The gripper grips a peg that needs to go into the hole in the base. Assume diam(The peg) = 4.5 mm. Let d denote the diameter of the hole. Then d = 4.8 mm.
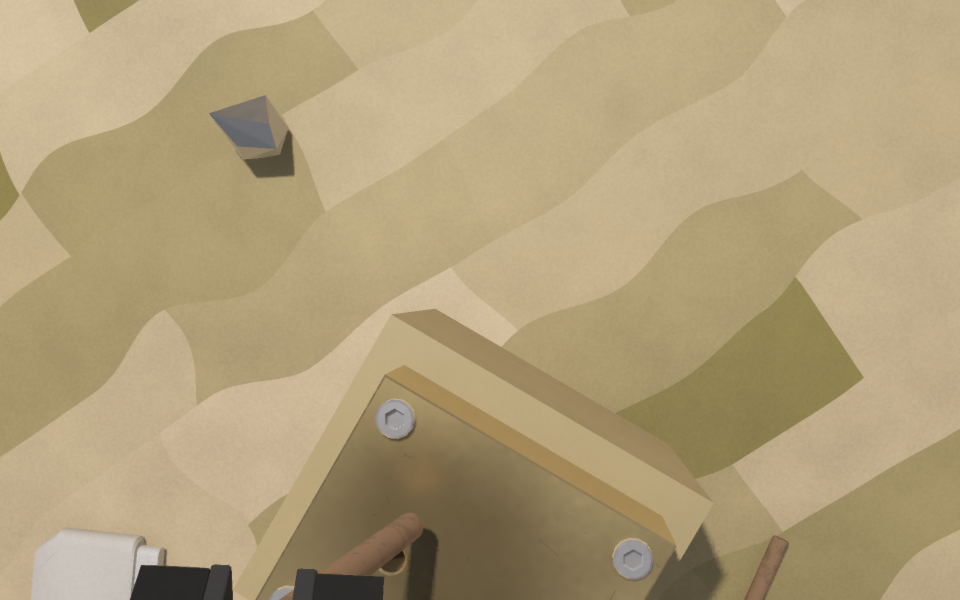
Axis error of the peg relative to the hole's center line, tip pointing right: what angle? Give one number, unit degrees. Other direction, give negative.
9

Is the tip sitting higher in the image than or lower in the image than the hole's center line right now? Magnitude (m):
higher, 0.0080 m

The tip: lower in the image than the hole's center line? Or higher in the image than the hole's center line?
higher

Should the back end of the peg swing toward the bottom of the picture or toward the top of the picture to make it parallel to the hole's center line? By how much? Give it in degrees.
0 deg
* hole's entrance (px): (390, 559)
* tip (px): (410, 526)
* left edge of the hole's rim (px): (376, 558)
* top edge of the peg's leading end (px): (410, 512)
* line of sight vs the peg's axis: 20 deg
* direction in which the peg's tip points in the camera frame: [0.22, 0.00, 0.98]
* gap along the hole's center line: 0.0104 m
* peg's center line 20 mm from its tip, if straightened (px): (392, 556)
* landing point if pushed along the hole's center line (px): (418, 512)
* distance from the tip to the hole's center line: 0.0094 m
